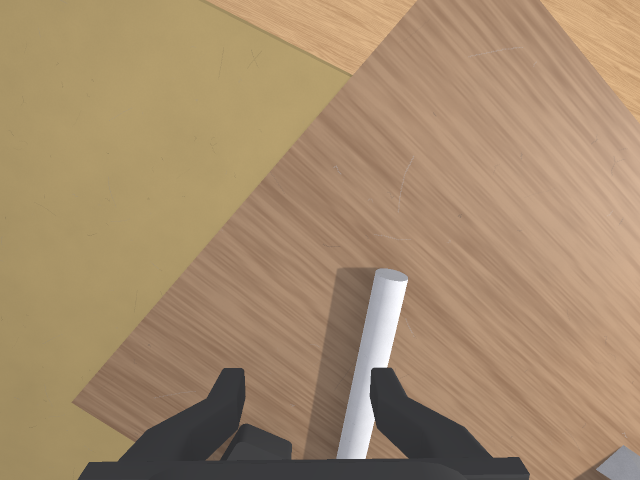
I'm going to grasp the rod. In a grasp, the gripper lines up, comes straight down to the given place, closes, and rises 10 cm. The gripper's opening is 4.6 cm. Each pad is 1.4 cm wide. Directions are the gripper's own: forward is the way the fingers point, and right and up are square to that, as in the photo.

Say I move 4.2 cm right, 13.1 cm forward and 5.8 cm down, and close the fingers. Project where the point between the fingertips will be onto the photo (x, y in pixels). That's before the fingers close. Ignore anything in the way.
(365, 336)

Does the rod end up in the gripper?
Yes.

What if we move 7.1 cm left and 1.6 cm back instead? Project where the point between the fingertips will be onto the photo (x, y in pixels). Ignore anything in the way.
(86, 416)

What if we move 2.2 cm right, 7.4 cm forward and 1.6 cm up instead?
(348, 271)

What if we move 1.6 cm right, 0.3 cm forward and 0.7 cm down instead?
(349, 392)

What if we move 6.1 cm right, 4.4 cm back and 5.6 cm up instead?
(580, 296)

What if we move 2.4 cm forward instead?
(308, 348)

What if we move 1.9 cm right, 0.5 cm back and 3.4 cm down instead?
(356, 468)
